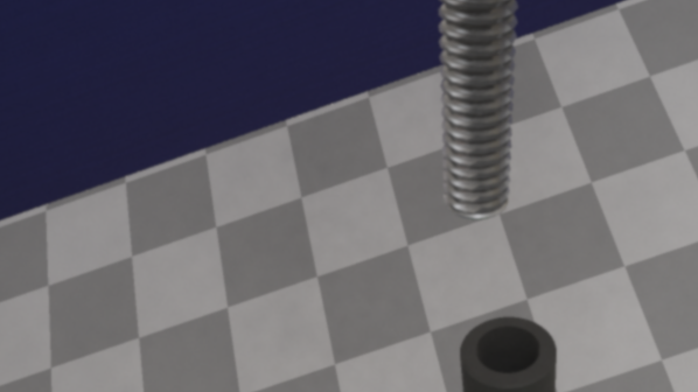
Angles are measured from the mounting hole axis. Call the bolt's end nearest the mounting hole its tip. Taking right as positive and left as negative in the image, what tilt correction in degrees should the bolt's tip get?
3.0°
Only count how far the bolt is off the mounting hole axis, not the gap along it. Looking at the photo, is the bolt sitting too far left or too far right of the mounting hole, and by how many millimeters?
Too far left, 3.3 mm
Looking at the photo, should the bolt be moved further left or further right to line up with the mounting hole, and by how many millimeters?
Further right, 3.3 mm
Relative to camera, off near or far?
Far
